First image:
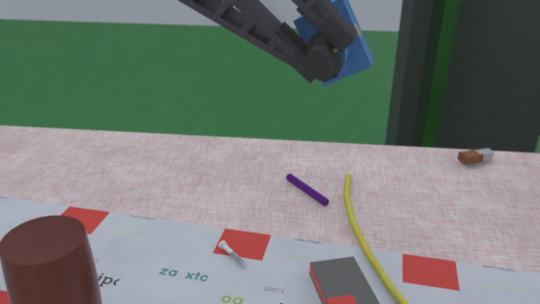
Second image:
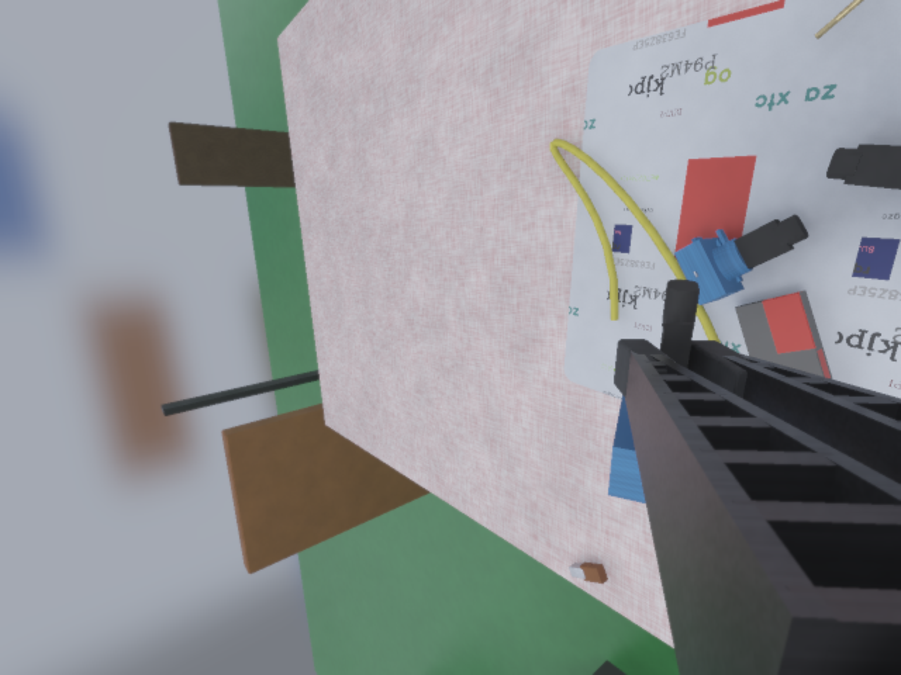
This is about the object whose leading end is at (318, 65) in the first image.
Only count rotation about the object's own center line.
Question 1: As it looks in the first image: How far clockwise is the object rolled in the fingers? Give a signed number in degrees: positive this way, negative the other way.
21
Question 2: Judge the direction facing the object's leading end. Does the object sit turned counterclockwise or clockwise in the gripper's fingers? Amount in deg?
21° clockwise
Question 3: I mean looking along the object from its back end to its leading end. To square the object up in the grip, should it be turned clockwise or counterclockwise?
clockwise
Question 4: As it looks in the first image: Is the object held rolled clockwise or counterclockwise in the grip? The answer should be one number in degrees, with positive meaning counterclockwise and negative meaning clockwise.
-21
